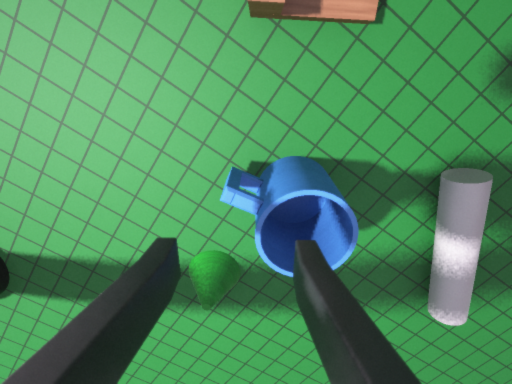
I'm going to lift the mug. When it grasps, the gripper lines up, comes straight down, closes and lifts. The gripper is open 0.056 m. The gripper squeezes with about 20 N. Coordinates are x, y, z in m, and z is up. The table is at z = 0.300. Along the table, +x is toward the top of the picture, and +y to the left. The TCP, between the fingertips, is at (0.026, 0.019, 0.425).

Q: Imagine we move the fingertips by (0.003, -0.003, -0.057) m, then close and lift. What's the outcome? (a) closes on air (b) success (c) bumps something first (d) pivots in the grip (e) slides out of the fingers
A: c
